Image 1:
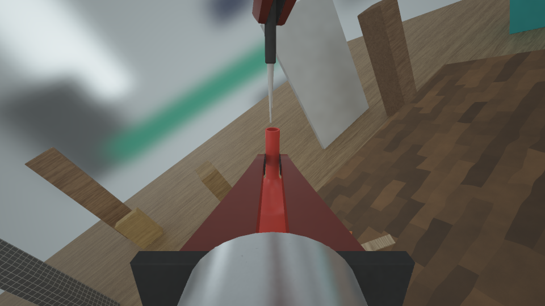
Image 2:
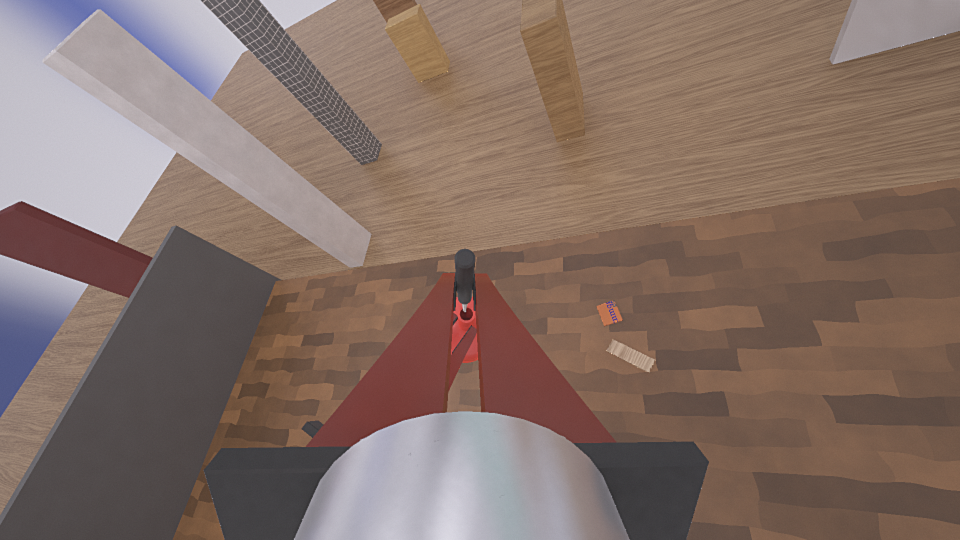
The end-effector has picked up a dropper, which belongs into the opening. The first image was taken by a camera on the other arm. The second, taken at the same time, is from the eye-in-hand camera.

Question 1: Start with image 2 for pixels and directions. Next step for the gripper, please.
It's lined up and straight, so guide it straight in.
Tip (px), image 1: (270, 122)
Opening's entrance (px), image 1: (272, 129)
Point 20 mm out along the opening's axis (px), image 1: (272, 106)
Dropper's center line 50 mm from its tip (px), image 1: (270, 59)
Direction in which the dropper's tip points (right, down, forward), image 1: [0.00, 0.91, 0.42]
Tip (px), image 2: (464, 311)
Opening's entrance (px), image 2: (466, 314)
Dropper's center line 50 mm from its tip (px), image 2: (464, 296)
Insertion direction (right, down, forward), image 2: [-0.04, 0.28, 0.96]
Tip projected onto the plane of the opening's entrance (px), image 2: (464, 312)
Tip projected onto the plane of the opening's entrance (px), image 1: (270, 129)
